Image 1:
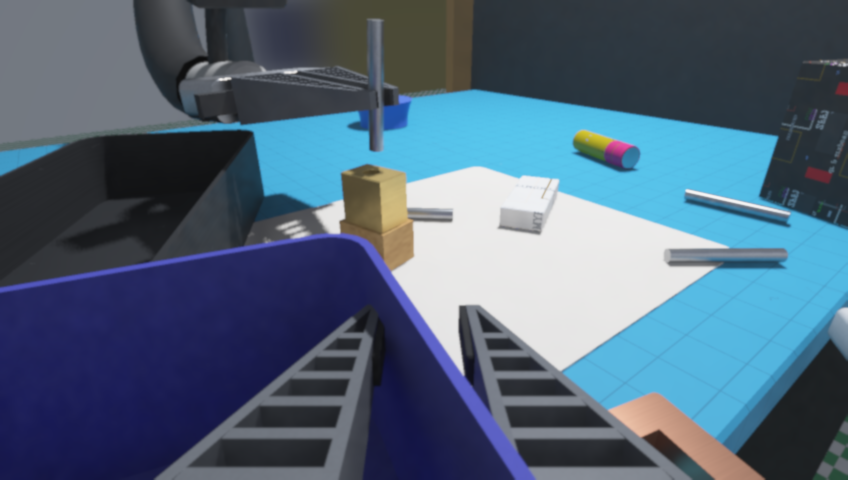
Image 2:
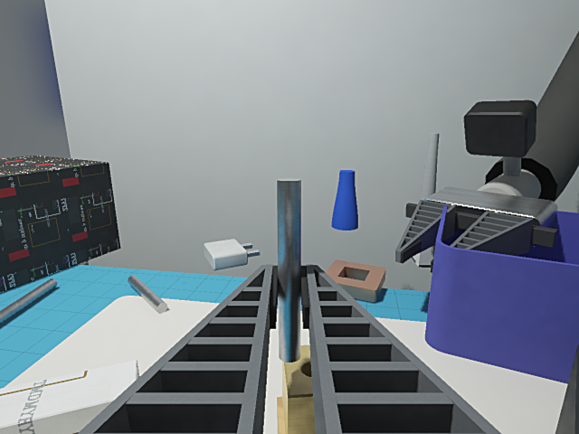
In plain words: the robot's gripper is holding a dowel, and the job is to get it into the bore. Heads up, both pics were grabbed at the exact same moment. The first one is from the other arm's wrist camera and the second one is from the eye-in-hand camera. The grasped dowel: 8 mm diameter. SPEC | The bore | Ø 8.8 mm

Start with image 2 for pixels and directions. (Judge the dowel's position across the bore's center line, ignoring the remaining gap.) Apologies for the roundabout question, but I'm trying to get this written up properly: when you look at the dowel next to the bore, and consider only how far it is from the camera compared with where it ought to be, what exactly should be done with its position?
Move it farther from the camera
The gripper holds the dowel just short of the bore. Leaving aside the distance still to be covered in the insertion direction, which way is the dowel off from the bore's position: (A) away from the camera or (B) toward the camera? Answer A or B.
B
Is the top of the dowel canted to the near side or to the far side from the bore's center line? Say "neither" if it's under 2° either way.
far side
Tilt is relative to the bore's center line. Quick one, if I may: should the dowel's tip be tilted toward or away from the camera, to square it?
Away
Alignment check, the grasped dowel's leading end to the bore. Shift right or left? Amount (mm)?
right, 8.5 mm
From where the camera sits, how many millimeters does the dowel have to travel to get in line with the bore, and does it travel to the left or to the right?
8.5 mm, to the right
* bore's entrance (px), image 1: (371, 171)
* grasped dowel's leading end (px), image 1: (376, 149)
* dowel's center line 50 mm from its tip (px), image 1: (375, 50)
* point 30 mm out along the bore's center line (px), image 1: (367, 114)
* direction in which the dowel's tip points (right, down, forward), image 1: [-0.04, 0.88, 0.48]
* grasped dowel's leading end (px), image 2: (289, 355)
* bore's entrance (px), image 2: (312, 368)
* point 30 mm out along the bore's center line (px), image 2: (314, 297)
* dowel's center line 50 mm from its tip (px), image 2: (289, 219)
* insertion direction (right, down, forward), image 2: [0.00, 0.96, 0.28]
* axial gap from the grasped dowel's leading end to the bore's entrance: 9.3 mm
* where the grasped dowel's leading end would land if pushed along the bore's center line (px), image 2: (289, 377)
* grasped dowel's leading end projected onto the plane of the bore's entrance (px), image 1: (377, 166)
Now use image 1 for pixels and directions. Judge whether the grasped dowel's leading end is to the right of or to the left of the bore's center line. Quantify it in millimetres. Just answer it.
right, 3.4 mm
